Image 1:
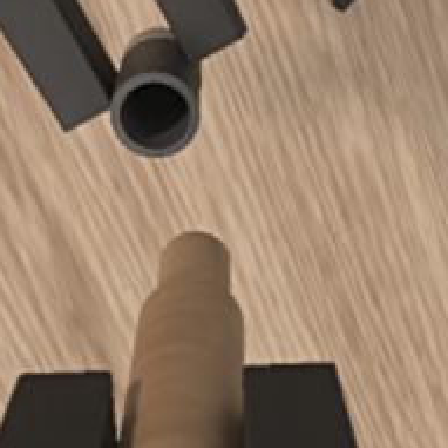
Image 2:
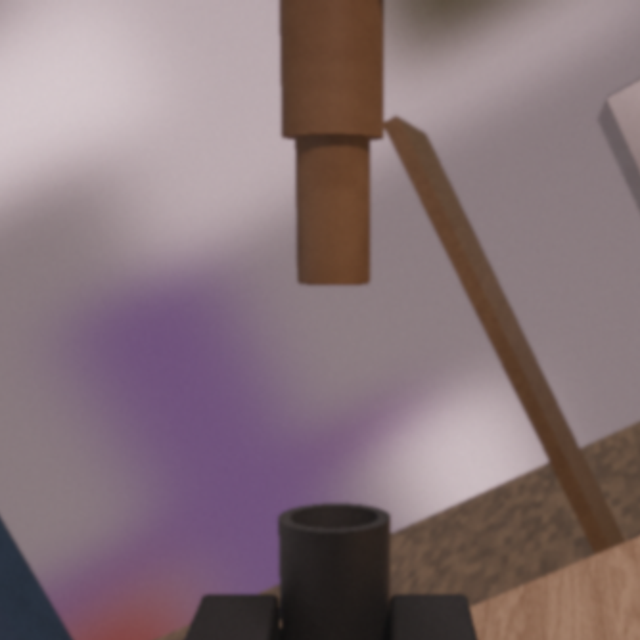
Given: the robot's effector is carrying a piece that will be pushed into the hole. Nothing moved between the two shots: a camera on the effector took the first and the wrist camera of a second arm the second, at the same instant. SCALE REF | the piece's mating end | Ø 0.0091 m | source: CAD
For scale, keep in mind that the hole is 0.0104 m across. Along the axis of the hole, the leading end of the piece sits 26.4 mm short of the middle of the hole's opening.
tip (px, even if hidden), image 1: (196, 262)
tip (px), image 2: (333, 283)
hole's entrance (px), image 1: (155, 115)
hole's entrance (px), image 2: (334, 516)
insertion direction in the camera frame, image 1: [-0.02, -0.39, 0.92]
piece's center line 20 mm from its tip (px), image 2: (332, 111)
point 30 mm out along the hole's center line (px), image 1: (144, 199)
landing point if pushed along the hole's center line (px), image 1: (198, 181)

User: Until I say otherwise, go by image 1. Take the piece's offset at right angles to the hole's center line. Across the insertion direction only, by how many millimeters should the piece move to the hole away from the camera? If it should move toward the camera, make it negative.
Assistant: -9.8 mm
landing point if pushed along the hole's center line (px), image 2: (335, 492)

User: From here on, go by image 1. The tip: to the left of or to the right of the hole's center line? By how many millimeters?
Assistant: 7.0 mm right

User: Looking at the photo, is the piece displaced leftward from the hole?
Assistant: No
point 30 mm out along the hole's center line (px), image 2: (331, 252)
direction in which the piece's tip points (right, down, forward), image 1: [0.00, -0.37, 0.93]

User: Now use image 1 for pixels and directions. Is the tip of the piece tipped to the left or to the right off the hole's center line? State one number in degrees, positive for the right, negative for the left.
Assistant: 1.3

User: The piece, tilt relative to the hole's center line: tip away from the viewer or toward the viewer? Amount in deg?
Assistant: 1.4 degrees away

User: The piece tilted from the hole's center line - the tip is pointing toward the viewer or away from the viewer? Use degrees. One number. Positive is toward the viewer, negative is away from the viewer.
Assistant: -1.4
